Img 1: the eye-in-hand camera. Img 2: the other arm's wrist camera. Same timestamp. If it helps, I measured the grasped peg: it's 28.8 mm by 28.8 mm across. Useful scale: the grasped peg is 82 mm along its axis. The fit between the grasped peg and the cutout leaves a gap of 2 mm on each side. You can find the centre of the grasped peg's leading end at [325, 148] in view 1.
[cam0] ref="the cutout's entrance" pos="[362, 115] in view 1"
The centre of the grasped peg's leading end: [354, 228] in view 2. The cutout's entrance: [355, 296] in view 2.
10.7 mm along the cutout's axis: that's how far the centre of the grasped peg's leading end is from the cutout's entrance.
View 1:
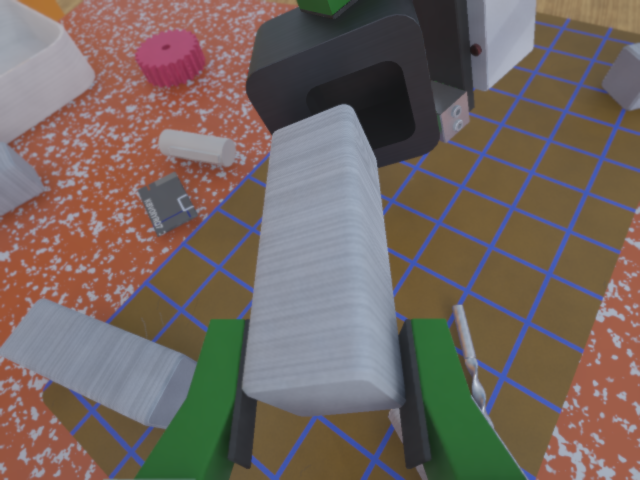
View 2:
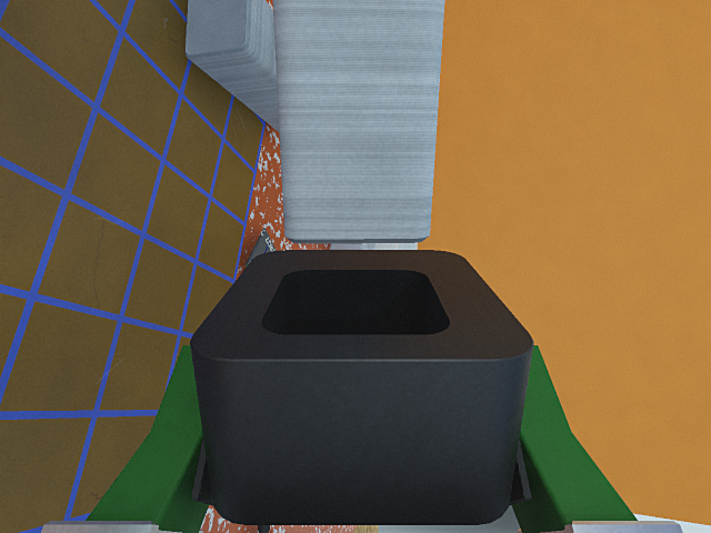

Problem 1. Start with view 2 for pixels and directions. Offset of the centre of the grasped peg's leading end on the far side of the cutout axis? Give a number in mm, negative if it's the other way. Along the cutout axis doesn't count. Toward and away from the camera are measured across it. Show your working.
View 2: leading end at [354, 228], cutout at [355, 296]
View 1: leading end at [325, 148], cutout at [362, 115]
Let g be the gap along the axis, d the offset away from view 2's camera, and s the offset to the right in view 2
s ≈ -0.2 mm
In view 2 it looks 15.3 mm out along the axis: 0.92 g + 0.38 d = 15.3
In view 1 it looks -13.7 mm across the axis (right is positive): -0.98 d - 0.2 s = -13.7
Solving: g = 10.8 mm, d = 14.0 mm
Answer: 14.0
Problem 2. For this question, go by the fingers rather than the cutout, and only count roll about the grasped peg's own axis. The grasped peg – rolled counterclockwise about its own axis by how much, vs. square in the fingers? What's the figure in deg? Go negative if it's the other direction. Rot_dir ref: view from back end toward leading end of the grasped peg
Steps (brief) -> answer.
Across its leading end, its midline runs from [295, 228] to [413, 227]
Square in the fingers, that would run from [302, 223] to [412, 233]
So it's rolled about 25° counterclockwise
Answer: 25
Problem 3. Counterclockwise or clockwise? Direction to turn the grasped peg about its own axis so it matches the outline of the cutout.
Clockwise
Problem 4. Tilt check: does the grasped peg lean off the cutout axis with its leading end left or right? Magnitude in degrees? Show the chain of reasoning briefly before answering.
Leading end at [354, 228]
30 mm back along its center line: [355, 82]
If it were straight, that would be at [354, 82]
The difference has a component of 0.8 px right
At about 4.96 px/mm, that's 0.8 / 4.96 = 0.2 mm
Its back end leans asin(0.2 / 30) = 0° that way
Answer: 0°
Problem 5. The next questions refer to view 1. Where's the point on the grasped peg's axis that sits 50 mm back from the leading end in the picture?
[327, 272]
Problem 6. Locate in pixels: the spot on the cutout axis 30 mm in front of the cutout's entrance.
[369, 176]
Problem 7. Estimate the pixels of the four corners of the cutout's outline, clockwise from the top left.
[300, 92], [399, 55], [418, 136], [334, 161]
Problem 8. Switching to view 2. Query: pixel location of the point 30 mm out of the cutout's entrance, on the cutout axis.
[355, 139]
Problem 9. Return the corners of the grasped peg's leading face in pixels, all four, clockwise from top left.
[299, 216], [403, 216], [425, 242], [289, 244]
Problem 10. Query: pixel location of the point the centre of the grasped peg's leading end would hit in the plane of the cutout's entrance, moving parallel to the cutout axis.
[354, 273]
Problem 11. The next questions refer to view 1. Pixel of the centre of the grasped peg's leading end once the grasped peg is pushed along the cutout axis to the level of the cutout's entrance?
[325, 128]
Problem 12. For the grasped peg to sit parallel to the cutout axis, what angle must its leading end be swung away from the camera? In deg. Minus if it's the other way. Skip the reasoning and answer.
0
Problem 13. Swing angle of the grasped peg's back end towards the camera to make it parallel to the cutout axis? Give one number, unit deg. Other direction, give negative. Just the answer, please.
0
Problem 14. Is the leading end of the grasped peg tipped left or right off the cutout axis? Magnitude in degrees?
0°
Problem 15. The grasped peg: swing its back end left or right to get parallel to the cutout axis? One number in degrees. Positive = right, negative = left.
0
